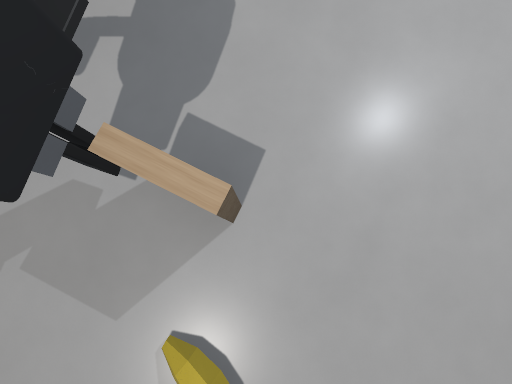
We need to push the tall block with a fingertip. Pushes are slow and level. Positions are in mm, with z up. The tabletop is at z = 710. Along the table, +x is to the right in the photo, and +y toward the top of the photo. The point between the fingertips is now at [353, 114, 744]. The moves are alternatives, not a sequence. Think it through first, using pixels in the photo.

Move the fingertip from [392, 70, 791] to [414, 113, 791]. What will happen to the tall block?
Center of mass: [184, 185]
Path: [135, 230] to [185, 138]
The push is 81 mm up, and the edge of the base is 7 mm past the center of mass.
Tipping takes table friction over about 0.1, and most tables have more.
Answer: It starts to tip over.

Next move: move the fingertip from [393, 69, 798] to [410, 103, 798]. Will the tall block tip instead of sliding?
Center of mass: [184, 185]
Path: [131, 231] to [172, 157]
The push is 88 mm up, and the edge of the base is 7 mm past the center of mass.
Tipping takes table friction over about 0.1, and most tables have more.
Answer: Yes.

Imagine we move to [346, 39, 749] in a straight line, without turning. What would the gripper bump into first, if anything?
Path of the gripper's tip: [105, 159] to [81, 284]
Height above the table: 34 mm to 39 mm
Nothing is in the way.
Answer: Nothing

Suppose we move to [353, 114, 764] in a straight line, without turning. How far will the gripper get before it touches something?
Path of the gripper's tip: [105, 159] to [88, 151]
Height above the table: 34 mm to 54 mm
Nothing is in the way.
Answer: All the way
